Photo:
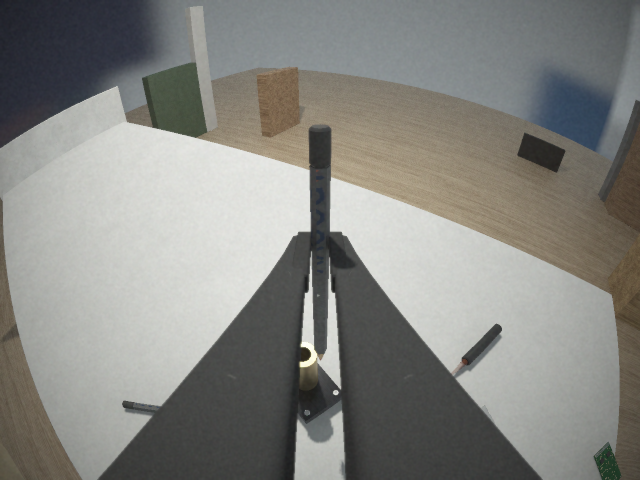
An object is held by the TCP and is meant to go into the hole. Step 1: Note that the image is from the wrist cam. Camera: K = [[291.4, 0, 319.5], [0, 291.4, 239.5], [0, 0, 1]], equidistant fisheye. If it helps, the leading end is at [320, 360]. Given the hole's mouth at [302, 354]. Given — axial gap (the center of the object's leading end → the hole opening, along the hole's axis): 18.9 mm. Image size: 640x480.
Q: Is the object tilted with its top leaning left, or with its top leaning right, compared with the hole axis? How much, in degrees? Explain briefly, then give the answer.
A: Leading end at [320, 360]
50 mm back along its center line: [320, 312]
If it were straight, that would be at [320, 320]
The difference has a component of 0.5 px right
At about 1.95 px/mm, that's 0.5 / 1.95 = 0.3 mm
Its top leans asin(0.3 / 50) = 0° that way
Answer: 0°
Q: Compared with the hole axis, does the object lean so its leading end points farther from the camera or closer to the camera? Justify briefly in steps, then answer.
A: Leading end at [320, 360]
50 mm back along its center line: [320, 312]
If it were straight, that would be at [320, 320]
The difference has a component of 8.7 px farther from the camera
At about 1.63 px/mm, that's 8.7 / 1.63 = 5.3 mm
Its top leans asin(5.3 / 50) = 6° that way, so its leading end points closer to the camera
Answer: closer
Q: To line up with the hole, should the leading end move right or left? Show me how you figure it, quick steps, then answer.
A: Leading end at [320, 360], hole at [302, 354]
Gap along the axis ≈ 18.9 mm
Pushed straight in, it lands at [320, 370]
Its miss has a component of 16.8 px right
Scale that way ≈ 1.4 px/mm
Offset = 16.8 / 1.4 = 12.0 mm
Answer: left
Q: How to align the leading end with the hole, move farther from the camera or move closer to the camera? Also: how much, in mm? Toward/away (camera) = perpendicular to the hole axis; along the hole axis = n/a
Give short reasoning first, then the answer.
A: Leading end at [320, 360], hole at [302, 354]
Gap along the axis ≈ 18.9 mm
Pushed straight in, it lands at [320, 370]
Its miss has a component of 17.4 px closer to the camera
Scale that way ≈ 1.25 px/mm
Offset = 17.4 / 1.25 = 13.9 mm
Answer: 13.9 mm farther
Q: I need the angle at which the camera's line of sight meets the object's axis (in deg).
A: 30
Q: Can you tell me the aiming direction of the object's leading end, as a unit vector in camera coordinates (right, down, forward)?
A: [0.00, 0.81, 0.59]
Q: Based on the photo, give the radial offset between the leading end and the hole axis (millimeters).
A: 18.3
